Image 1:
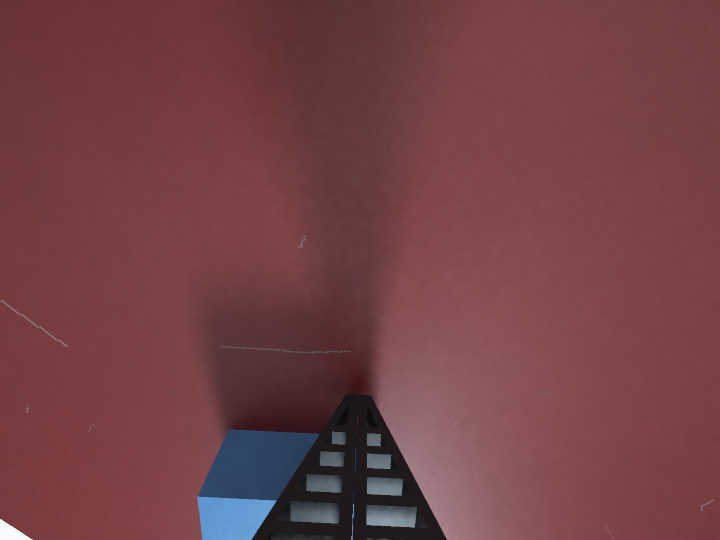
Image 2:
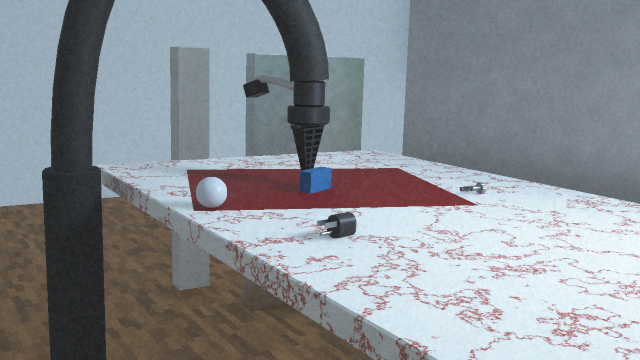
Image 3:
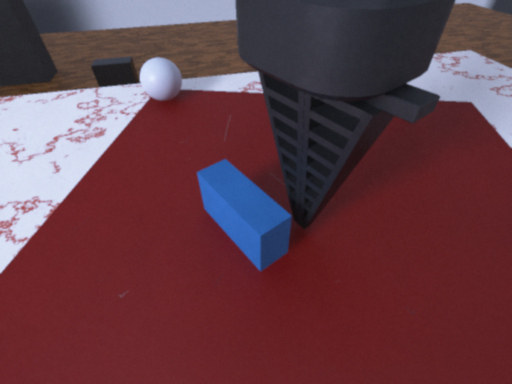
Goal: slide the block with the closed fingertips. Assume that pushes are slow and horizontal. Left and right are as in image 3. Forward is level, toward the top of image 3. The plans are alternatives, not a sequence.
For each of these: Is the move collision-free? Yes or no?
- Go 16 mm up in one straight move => Yes
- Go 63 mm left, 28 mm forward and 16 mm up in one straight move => No
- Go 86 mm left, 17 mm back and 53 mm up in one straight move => No
